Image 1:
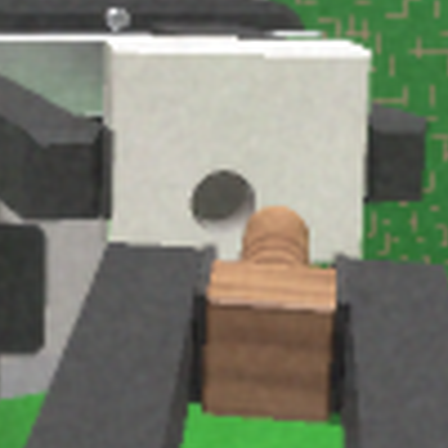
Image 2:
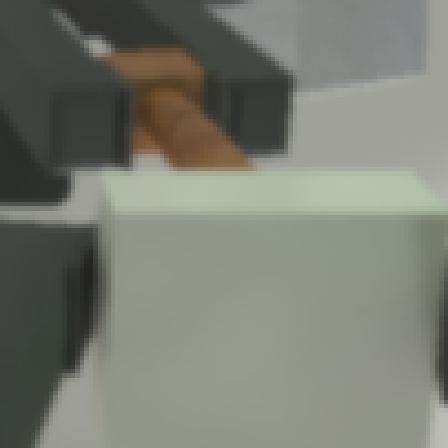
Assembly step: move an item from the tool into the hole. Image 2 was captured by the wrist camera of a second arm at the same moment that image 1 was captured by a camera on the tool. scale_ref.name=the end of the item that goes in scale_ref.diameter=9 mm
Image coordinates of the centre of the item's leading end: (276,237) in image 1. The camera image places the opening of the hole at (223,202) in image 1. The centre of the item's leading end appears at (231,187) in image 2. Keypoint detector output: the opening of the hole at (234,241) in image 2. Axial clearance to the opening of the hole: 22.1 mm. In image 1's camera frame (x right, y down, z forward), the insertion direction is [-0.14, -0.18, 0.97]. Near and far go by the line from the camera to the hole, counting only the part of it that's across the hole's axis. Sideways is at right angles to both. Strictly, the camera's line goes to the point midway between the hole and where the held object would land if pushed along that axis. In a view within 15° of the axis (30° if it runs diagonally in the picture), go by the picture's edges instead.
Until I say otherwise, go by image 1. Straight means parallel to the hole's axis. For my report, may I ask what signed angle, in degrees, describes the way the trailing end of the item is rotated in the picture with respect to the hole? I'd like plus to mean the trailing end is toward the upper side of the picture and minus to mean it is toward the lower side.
-5°

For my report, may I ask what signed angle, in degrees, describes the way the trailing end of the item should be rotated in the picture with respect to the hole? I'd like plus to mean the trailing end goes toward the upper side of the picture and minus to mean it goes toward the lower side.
+5°

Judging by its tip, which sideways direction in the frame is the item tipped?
Right

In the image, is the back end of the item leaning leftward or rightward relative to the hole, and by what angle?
Leftward, 12°

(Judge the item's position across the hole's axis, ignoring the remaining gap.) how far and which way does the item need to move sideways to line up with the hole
4 mm left
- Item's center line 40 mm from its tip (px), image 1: (268,358)
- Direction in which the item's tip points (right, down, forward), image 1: [0.06, -0.26, 0.96]
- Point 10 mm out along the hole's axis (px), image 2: (220,214)
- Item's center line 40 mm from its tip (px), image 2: (140,92)
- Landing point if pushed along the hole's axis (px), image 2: (265,242)
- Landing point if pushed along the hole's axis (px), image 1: (248,201)
